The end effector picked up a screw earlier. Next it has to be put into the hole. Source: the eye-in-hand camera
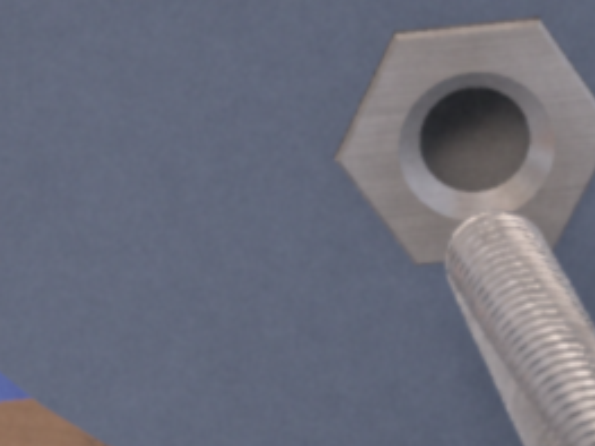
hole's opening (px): (476, 147)
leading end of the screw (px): (493, 255)
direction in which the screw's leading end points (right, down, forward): [-0.13, -0.40, 0.91]
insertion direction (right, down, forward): [-0.03, -0.41, 0.91]
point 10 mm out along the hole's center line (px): (487, 190)
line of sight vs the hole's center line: 20.1 degrees
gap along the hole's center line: 14.2 mm
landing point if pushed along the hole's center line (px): (477, 190)
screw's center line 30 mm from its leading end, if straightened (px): (537, 430)
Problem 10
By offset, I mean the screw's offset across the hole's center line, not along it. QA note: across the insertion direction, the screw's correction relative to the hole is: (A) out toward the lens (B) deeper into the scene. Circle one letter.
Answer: A
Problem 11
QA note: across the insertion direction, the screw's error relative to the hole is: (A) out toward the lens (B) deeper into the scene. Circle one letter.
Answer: B
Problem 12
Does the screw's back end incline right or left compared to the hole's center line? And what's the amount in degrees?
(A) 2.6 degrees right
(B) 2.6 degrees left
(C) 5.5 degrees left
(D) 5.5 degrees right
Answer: D
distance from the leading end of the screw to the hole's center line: 3.7 mm
